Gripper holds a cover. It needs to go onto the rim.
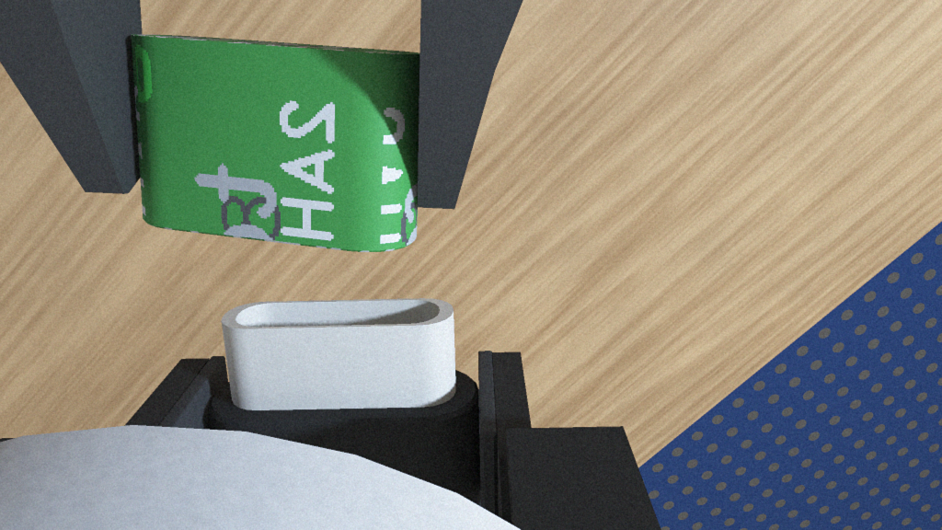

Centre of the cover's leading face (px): (279, 227)
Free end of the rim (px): (338, 312)
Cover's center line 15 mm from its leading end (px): (278, 118)
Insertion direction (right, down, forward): [0.02, 0.95, 0.32]
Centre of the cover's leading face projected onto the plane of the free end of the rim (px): (290, 331)
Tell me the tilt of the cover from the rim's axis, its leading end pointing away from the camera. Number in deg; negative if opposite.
0
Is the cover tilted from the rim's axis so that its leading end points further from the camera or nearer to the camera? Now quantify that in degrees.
0°
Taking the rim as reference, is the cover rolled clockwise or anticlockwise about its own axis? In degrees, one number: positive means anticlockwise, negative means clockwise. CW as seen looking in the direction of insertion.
-12
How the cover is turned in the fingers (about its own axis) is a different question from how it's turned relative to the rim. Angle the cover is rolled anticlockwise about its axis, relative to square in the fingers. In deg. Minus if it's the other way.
-14
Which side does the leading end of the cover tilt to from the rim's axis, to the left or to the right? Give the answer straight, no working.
Left
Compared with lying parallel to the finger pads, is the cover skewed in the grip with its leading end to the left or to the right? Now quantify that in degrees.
0°
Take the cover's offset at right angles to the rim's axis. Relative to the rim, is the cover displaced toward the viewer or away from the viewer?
Toward the viewer
